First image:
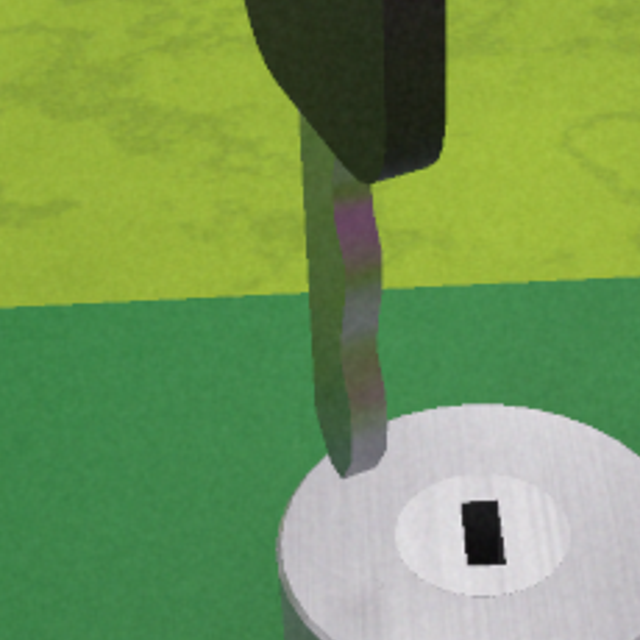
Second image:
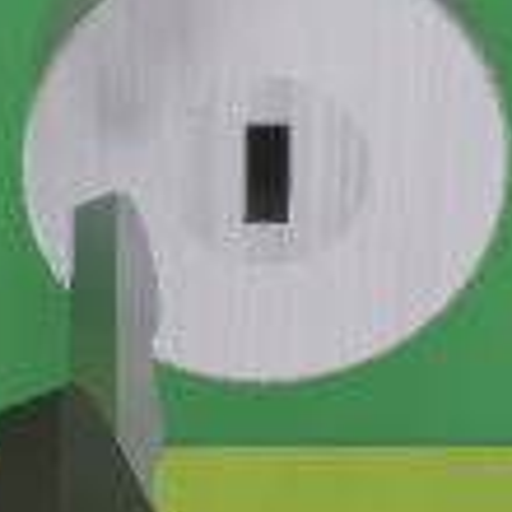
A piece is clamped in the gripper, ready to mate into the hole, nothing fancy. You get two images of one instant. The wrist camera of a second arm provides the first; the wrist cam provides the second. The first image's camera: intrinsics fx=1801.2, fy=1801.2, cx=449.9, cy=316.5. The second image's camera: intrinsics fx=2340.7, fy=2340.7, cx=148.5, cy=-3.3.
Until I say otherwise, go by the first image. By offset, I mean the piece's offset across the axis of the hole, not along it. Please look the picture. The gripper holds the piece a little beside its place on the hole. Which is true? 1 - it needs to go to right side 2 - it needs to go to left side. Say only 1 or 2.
1
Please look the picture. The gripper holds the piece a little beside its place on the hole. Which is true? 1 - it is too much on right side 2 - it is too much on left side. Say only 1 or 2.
2
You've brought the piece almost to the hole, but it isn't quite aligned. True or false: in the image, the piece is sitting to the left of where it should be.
True
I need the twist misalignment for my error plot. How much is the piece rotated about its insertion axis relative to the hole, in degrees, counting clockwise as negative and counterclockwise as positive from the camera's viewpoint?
23°
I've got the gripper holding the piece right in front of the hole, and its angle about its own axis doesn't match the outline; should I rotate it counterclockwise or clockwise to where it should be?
Rotate it 23° clockwise.
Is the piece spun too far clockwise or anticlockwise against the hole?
anticlockwise
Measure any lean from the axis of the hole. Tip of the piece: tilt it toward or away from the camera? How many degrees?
Toward, 3°
